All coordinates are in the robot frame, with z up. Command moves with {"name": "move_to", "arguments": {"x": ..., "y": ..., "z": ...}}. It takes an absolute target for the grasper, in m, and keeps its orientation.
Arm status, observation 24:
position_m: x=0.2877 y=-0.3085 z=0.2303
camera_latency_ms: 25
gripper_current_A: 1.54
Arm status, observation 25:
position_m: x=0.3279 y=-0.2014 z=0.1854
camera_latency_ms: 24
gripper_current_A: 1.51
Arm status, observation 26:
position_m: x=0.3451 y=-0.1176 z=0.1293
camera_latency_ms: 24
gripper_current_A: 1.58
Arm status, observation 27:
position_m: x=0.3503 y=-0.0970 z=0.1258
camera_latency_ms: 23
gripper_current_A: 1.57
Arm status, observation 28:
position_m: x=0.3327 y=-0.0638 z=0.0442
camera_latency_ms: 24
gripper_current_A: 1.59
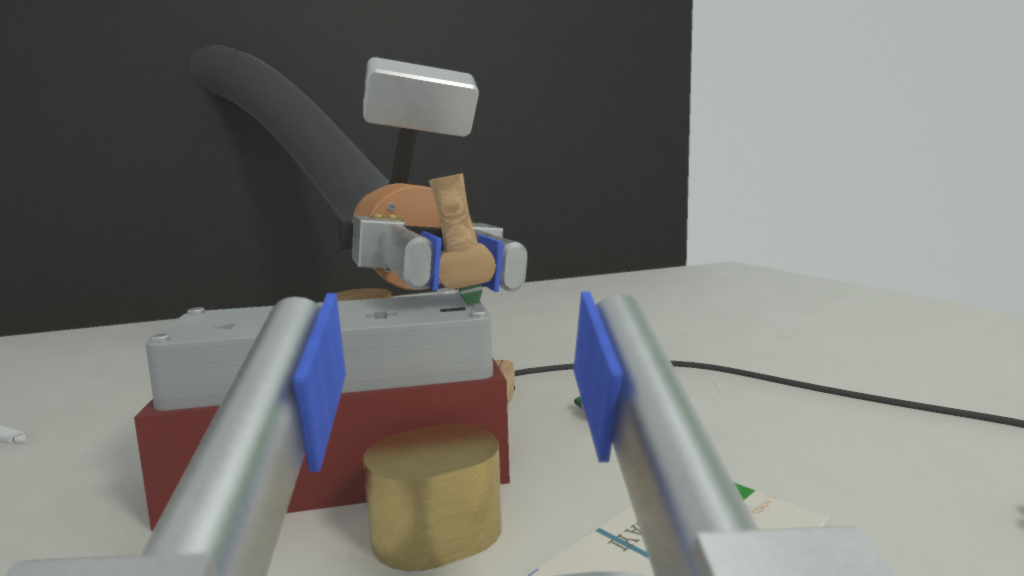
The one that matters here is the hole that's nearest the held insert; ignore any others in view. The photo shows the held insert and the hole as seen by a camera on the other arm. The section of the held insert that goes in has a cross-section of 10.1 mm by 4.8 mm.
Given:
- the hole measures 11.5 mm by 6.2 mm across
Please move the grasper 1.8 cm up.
{"name": "move_to", "arguments": {"x": 0.3327, "y": -0.0638, "z": 0.0622}}
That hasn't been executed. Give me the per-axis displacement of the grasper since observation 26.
x=-0.0124 y=0.0538 z=-0.0851
